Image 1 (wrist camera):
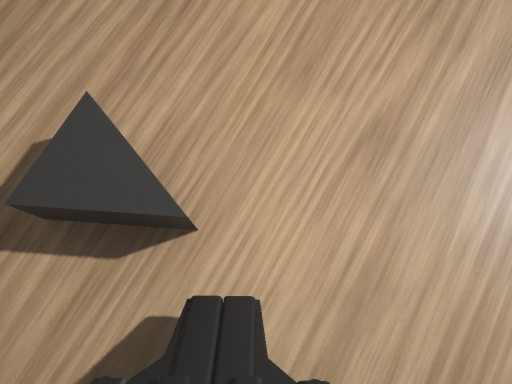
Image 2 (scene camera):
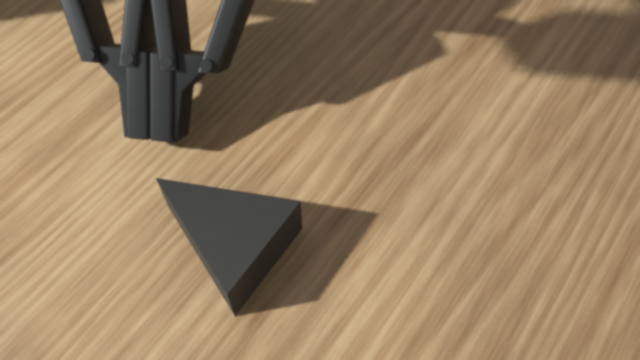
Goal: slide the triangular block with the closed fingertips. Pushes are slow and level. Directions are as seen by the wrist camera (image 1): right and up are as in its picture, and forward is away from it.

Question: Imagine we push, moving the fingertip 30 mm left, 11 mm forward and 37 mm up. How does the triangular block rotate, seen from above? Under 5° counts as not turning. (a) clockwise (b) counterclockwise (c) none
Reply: b
